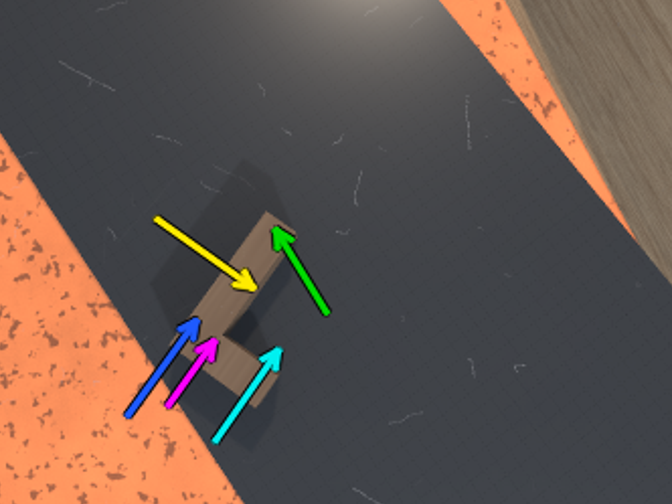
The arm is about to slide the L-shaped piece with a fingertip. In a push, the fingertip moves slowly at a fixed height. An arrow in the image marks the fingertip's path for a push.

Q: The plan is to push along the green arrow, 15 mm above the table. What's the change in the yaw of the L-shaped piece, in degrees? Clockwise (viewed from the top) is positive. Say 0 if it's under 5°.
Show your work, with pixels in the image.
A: The push goes from (326, 312) to (276, 230).
In the image, it goes mostly up.
The center of mass is at (237, 312).
The push's line passes right of the center of mass.
Pushing up, right of the center of mass, turns it counterclockwise.
Answer: -17
